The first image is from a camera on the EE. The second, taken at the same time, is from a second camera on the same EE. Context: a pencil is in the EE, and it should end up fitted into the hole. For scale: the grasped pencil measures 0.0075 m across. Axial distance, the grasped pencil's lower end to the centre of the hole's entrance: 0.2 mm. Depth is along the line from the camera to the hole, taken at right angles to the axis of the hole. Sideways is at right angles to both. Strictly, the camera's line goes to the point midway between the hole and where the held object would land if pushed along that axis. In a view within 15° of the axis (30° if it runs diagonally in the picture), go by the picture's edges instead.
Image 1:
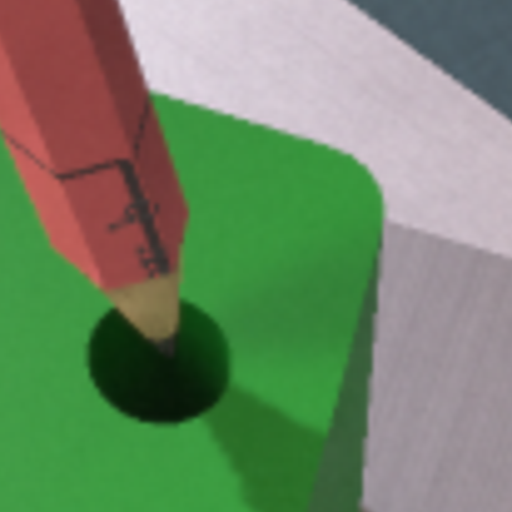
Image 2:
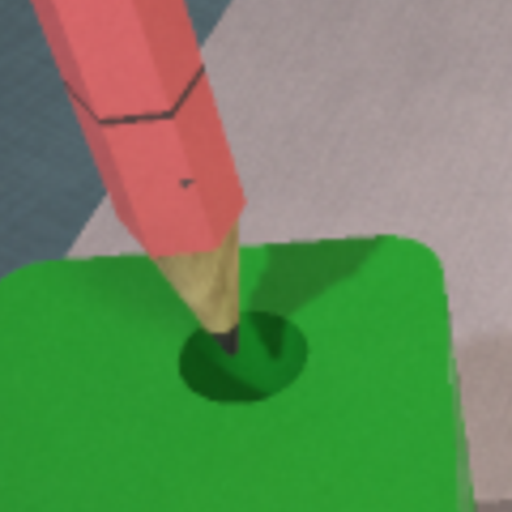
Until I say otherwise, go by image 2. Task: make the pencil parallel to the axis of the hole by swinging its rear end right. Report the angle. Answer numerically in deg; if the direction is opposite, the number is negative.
2.9
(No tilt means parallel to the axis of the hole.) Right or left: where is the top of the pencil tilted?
left
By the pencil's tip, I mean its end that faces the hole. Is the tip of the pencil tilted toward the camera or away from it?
away
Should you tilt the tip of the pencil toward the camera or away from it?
toward
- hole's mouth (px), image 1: (159, 359)
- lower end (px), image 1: (168, 349)
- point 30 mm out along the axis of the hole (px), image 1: (128, 126)
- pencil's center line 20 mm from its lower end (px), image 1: (103, 181)
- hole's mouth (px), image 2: (243, 356)
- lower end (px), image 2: (232, 351)
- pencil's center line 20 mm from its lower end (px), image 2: (162, 154)
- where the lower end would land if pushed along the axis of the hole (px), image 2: (232, 353)
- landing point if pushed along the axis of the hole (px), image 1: (169, 350)
